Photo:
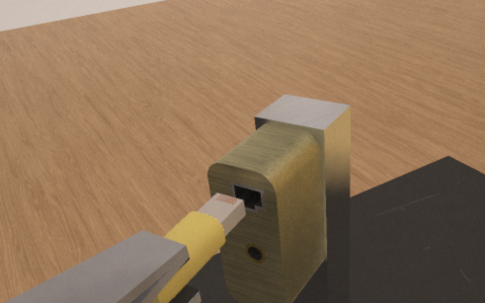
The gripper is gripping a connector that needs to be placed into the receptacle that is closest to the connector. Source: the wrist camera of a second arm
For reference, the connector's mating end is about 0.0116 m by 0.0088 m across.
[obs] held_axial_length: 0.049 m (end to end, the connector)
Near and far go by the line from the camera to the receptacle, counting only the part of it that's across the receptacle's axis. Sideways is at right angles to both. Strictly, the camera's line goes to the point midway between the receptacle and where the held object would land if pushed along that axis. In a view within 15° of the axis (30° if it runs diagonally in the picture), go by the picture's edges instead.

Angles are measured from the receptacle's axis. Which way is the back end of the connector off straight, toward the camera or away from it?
Away from the camera, by 2°.
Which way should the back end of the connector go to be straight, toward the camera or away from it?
Toward the camera, by 2°.
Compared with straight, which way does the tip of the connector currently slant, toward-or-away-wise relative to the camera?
Toward the camera
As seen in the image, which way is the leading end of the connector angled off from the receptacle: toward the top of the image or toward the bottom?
top
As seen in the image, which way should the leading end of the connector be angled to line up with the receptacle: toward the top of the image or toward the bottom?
bottom
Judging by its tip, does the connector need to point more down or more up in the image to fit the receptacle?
down
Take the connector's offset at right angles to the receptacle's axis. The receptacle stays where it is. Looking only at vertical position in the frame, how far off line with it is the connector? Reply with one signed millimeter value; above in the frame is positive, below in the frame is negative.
+2.1 mm
